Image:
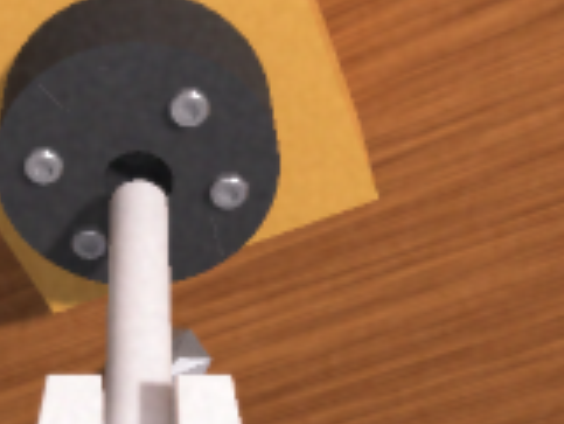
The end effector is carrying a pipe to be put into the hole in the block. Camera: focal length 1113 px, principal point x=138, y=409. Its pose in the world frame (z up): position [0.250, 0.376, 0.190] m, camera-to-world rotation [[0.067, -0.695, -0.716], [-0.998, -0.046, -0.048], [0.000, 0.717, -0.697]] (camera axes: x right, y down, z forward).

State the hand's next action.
It's lined up and straight, so guide it straight in.
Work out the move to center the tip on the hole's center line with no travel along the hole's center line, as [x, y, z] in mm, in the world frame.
[-0.4, 0.1, 0.0]
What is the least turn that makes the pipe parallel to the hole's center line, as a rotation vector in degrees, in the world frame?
[0, 0, 0]
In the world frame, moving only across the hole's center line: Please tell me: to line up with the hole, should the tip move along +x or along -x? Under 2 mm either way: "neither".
neither
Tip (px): x=138, y=204
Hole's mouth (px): x=138, y=181
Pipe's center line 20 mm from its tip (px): x=138, y=289
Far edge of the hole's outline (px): x=138, y=210
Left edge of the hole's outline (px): x=102, y=181
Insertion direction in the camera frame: [0.00, -0.72, 0.70]
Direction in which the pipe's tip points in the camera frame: [0.00, -0.72, 0.70]
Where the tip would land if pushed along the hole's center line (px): x=138, y=179
